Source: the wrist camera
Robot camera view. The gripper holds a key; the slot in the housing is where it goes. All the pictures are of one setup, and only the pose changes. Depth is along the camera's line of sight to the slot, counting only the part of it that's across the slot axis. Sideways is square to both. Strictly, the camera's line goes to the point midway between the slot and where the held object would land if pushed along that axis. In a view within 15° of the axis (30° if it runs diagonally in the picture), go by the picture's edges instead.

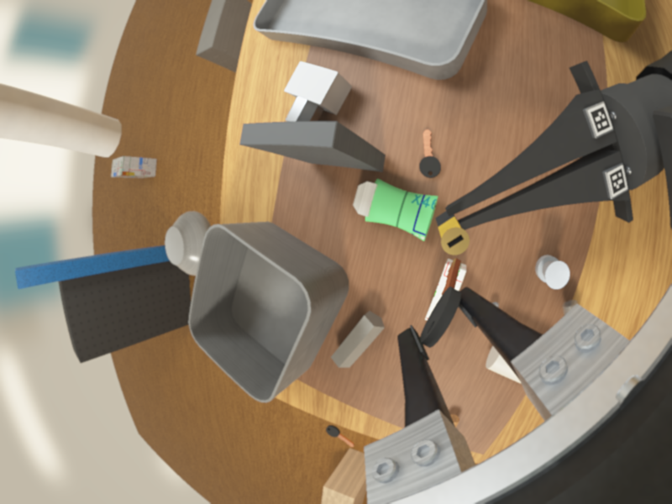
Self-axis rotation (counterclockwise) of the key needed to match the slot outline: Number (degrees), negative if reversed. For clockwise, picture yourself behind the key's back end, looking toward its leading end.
-32

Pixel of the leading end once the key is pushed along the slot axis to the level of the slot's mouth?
[448, 243]

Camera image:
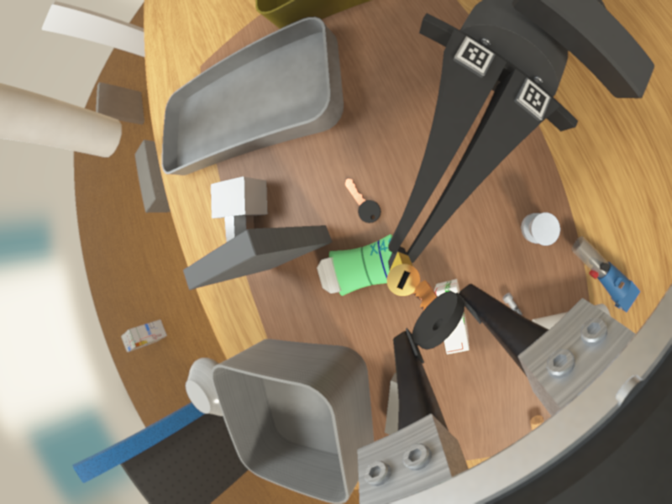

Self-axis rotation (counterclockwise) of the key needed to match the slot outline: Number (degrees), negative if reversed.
17

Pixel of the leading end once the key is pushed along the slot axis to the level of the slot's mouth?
[419, 286]

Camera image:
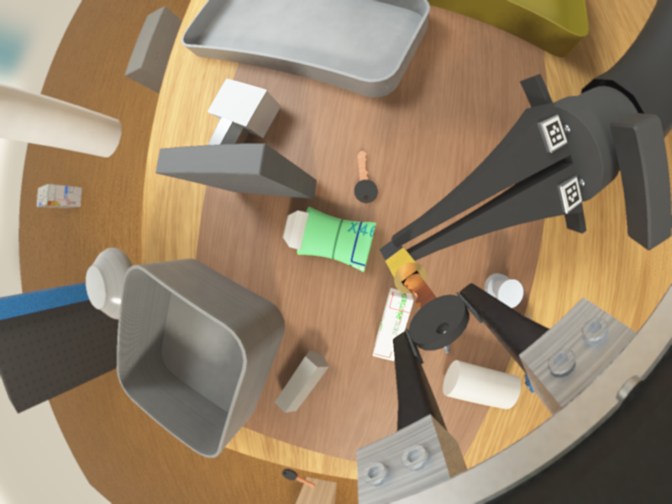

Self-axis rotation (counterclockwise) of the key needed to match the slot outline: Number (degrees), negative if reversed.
0

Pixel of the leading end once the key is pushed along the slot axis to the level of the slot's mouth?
[410, 278]

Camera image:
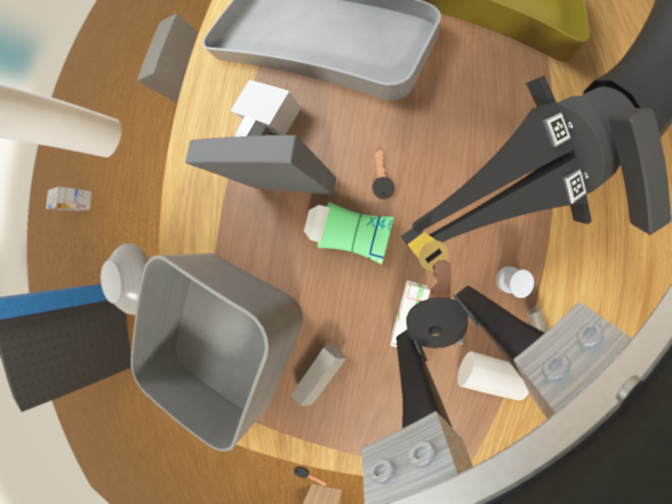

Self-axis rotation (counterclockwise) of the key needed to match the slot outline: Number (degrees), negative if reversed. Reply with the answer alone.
26

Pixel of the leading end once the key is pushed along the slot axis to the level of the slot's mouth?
[432, 253]

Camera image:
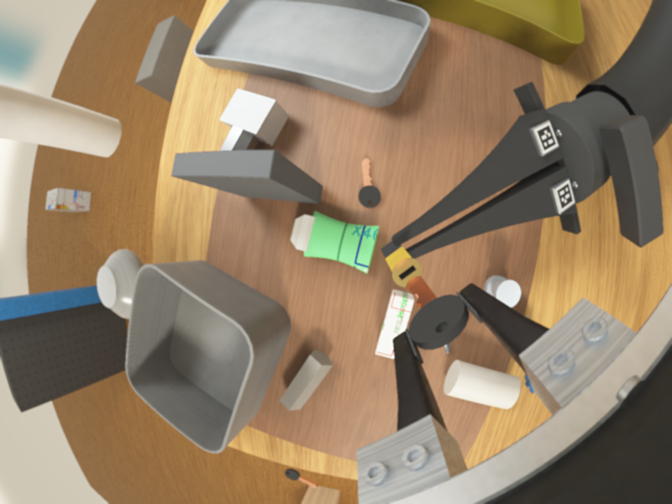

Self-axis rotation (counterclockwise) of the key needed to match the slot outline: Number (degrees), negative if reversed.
0

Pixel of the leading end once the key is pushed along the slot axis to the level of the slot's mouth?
[407, 272]

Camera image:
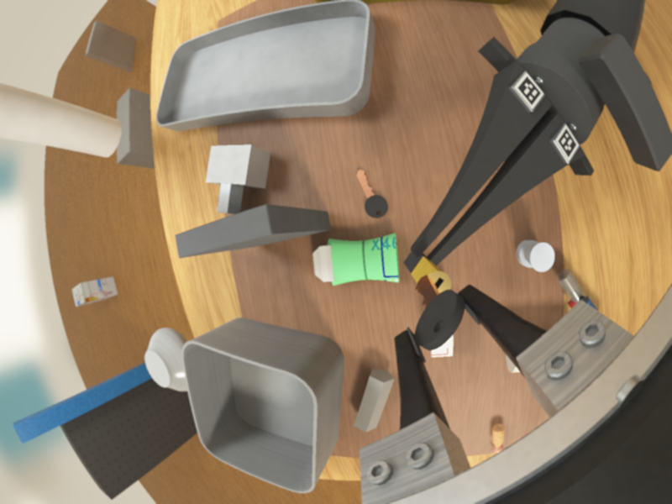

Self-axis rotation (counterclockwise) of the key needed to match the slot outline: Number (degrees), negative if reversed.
1

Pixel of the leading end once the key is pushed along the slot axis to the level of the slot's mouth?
[420, 279]

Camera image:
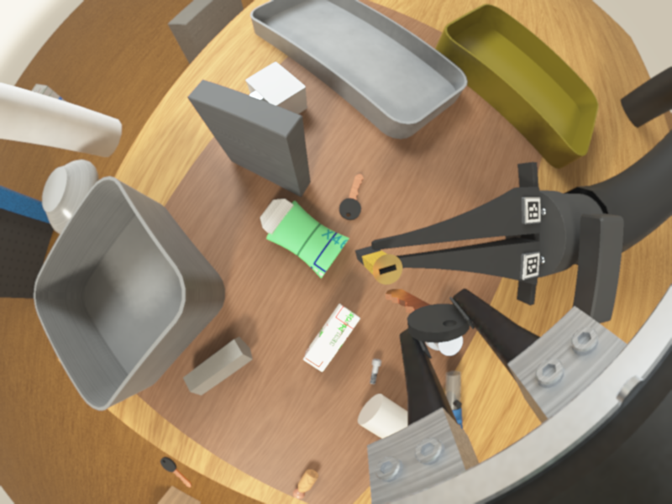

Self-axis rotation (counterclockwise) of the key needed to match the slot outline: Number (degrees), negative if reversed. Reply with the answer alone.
5

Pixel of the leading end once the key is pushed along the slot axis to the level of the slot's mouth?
[382, 284]

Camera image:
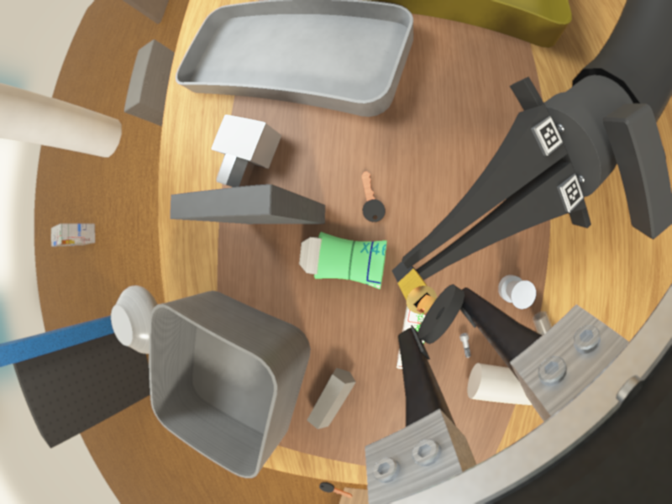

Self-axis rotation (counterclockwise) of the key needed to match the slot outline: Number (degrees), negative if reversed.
-12

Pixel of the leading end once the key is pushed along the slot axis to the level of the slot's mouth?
[419, 298]
